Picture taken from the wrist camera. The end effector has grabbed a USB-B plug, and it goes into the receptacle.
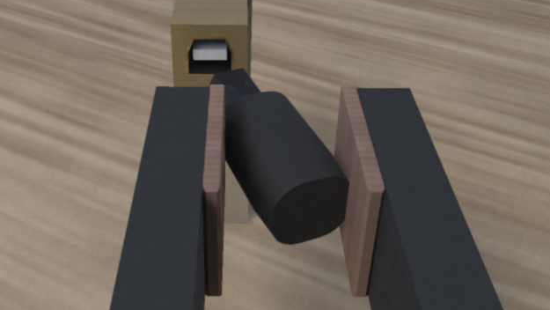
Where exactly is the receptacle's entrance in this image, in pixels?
[209, 56]
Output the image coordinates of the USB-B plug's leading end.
[228, 86]
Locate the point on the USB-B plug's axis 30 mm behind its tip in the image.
[297, 189]
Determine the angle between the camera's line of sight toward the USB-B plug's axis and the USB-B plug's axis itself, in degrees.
38°
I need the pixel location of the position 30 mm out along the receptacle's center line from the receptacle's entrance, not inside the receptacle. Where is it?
[201, 152]
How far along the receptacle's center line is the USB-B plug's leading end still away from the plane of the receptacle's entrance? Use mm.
6.9 mm
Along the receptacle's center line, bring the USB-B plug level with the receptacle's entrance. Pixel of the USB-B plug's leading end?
[228, 68]
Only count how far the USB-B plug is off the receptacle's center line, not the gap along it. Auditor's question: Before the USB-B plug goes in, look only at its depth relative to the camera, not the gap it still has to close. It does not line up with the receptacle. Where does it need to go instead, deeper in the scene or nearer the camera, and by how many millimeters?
Nearer the camera, 2.2 mm
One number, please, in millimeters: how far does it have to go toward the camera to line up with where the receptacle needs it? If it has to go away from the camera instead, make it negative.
+2.2 mm
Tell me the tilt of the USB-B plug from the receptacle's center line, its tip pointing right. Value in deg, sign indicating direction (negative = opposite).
-21
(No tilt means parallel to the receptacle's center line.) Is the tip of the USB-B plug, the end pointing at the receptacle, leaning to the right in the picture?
No
